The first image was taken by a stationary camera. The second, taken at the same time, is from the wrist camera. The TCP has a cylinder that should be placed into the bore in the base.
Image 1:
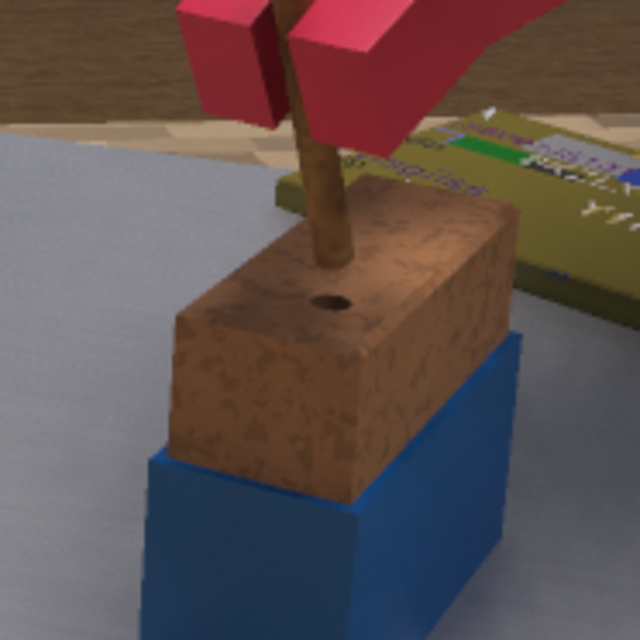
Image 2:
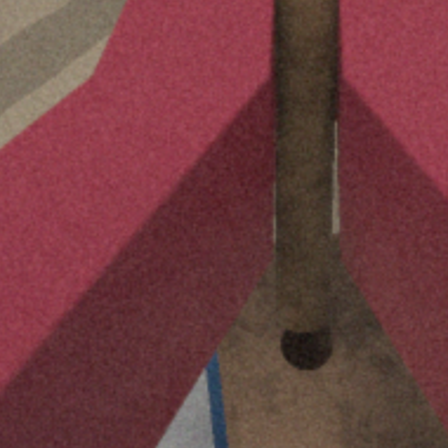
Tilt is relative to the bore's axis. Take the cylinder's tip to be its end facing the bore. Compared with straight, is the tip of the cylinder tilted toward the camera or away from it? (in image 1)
The tip is tilted 18° away from the camera.

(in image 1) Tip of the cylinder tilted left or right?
Right

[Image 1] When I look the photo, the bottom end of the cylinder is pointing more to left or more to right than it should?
right

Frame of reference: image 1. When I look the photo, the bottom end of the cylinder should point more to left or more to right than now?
left

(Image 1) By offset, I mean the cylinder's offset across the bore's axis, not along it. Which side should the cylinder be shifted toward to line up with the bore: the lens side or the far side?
the far side

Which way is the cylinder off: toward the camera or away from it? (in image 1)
Toward the camera, 1 mm.

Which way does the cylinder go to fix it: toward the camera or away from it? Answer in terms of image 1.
Away from the camera, 1 mm.
